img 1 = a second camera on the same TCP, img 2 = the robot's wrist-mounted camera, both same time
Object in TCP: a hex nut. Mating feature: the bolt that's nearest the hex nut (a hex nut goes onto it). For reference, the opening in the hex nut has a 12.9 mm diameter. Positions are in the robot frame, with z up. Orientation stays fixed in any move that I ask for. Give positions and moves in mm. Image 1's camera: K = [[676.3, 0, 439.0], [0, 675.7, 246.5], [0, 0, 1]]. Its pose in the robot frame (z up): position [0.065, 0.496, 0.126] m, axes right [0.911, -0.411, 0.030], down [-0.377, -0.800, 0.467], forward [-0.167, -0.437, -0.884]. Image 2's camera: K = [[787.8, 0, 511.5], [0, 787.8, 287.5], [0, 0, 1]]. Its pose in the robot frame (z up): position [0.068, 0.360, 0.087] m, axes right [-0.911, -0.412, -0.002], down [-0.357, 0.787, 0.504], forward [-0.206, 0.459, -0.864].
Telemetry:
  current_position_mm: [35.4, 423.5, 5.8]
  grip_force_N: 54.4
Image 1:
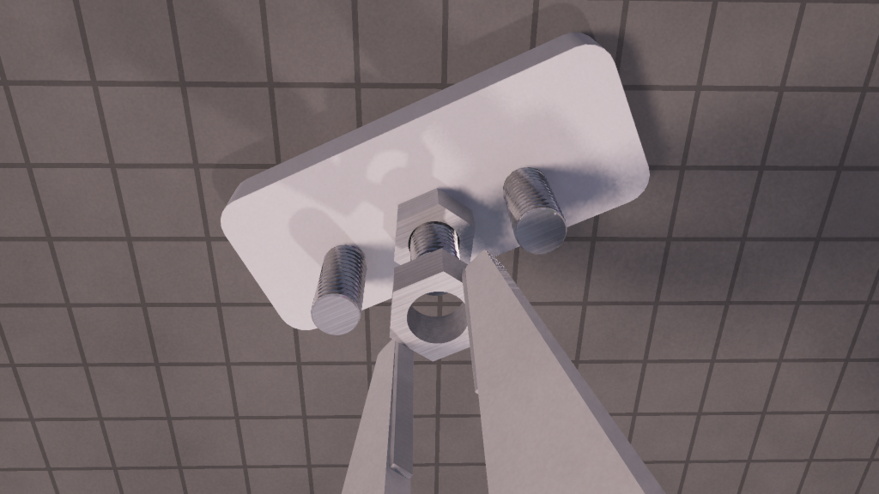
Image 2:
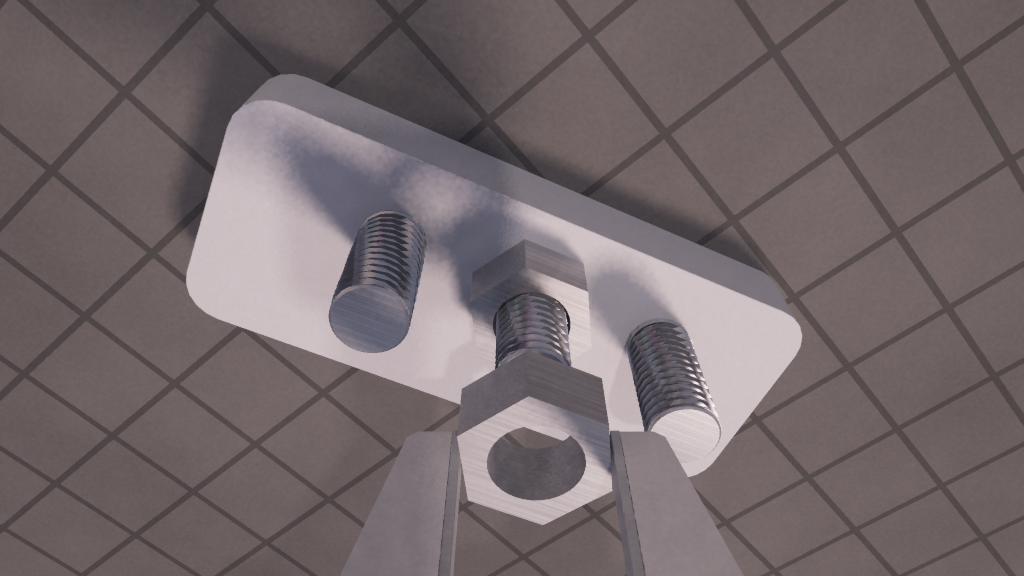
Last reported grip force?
54.4 N

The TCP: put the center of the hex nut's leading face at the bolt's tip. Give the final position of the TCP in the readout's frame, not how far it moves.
[35.4, 423.5, -1.6]
